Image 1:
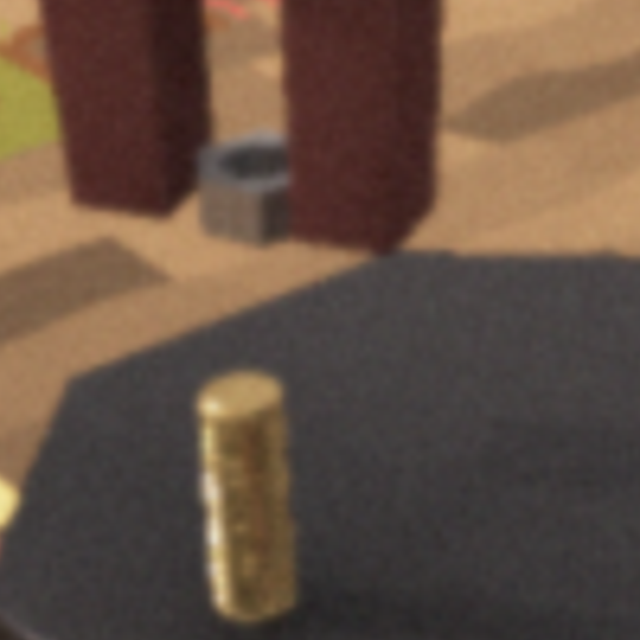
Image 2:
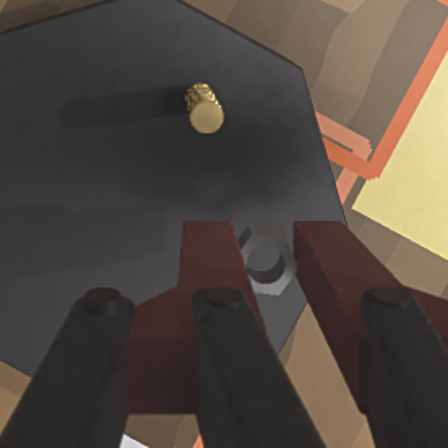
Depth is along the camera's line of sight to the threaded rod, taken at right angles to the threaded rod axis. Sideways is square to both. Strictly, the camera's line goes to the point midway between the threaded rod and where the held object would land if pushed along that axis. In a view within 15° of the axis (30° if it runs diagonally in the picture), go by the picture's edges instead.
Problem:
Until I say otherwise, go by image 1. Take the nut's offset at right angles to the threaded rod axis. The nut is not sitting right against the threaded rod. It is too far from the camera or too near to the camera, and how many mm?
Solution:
Too far from the camera, by 24.8 mm.
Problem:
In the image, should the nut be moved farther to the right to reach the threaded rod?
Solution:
No
